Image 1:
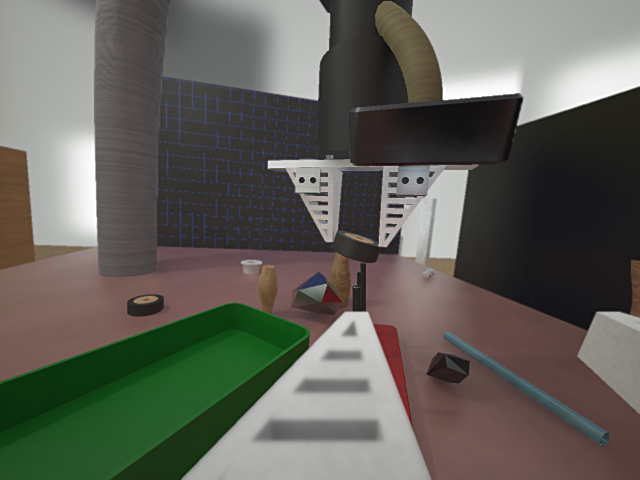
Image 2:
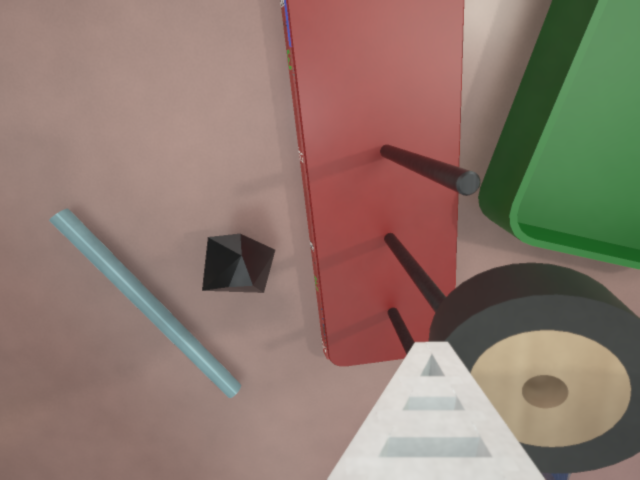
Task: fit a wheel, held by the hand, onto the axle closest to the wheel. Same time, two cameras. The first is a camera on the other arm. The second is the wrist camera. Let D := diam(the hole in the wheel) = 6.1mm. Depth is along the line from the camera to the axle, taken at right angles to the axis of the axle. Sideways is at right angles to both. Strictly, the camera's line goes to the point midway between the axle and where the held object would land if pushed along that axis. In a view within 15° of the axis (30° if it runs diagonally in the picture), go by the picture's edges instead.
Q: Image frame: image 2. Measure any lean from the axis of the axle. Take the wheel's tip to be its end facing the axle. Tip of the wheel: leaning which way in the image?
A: Right
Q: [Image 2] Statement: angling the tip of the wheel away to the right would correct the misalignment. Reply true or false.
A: false
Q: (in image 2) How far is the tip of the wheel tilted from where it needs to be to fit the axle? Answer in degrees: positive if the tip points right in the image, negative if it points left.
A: +13.5°
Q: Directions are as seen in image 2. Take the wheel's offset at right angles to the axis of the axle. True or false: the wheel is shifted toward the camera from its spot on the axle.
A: True
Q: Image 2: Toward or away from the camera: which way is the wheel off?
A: Toward the camera
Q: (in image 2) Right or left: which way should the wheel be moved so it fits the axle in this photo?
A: left
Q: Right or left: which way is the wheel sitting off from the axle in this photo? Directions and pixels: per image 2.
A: right
